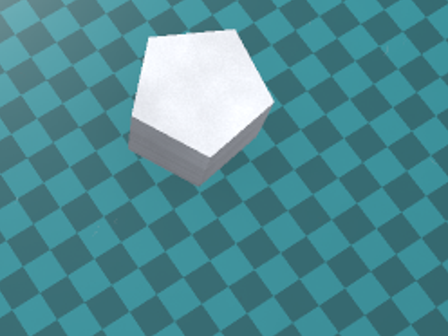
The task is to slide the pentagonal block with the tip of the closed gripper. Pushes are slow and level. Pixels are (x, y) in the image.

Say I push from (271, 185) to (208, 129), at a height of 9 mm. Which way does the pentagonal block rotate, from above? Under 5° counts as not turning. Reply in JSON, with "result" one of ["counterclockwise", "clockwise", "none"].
{"result": "none"}
